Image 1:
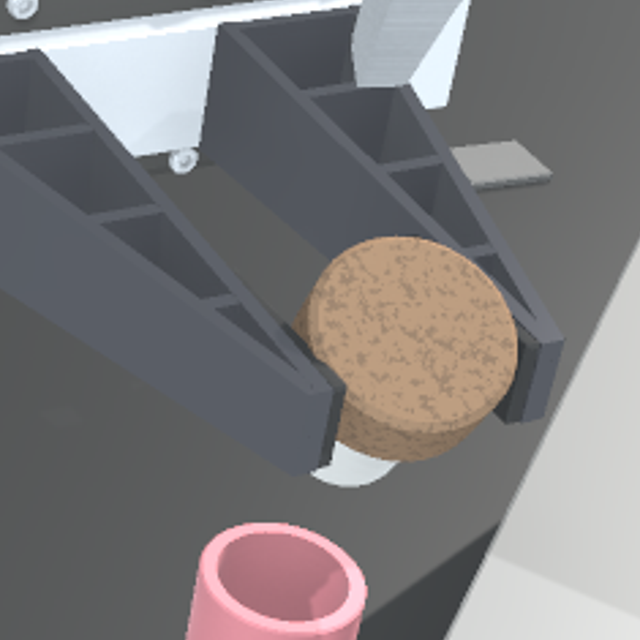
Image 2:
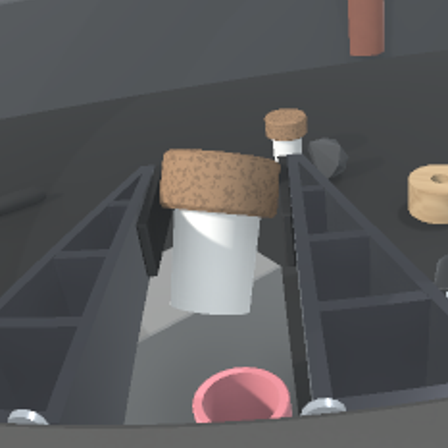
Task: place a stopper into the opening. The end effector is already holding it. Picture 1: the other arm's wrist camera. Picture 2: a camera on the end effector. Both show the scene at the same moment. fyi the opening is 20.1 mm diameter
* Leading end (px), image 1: (341, 425)
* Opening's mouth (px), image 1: (282, 575)
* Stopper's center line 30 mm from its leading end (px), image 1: (403, 344)
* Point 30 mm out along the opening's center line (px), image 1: (315, 417)
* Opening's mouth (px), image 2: (240, 399)
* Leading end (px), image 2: (210, 307)
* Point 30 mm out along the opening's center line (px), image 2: (223, 309)
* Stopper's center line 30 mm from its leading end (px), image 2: (220, 178)
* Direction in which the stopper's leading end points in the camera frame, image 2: [-0.08, 0.99, -0.14]
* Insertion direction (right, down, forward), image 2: [0.03, 0.92, 0.39]
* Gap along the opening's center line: 29 mm
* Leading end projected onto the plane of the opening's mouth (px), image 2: (228, 395)
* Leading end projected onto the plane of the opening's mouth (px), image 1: (308, 579)
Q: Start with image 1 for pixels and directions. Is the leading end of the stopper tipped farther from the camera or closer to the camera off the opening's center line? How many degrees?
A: Farther, 30 degrees
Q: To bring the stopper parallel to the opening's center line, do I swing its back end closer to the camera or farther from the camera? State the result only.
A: Farther
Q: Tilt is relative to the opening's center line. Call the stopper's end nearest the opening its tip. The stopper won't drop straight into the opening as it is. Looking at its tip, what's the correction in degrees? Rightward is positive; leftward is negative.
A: +11°
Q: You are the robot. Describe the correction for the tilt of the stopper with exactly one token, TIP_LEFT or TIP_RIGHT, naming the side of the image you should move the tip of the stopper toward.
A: TIP_RIGHT
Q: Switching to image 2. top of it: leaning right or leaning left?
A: right
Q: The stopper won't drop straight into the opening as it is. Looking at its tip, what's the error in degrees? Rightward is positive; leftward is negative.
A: -14°
